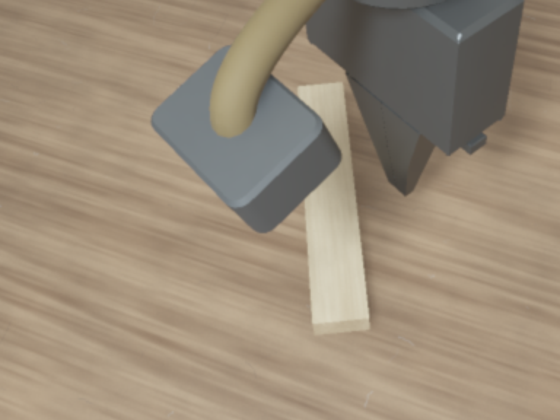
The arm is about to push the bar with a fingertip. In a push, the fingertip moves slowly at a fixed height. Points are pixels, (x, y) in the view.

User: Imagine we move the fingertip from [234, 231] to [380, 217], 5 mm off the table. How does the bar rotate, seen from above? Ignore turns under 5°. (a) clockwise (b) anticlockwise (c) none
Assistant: b
